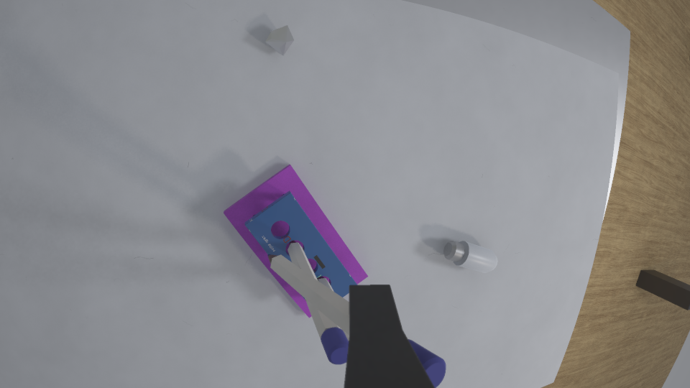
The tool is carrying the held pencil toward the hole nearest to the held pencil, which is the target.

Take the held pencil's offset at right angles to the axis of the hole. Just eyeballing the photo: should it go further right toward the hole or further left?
It should go further right.
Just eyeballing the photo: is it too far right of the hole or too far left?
It's too far left.
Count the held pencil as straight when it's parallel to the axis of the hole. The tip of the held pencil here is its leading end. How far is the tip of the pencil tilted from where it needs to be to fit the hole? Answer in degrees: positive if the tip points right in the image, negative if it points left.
-13°
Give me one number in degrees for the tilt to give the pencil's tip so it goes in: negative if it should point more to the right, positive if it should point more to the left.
-13°
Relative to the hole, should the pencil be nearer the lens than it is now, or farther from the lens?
Nearer
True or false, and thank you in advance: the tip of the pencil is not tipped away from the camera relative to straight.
False
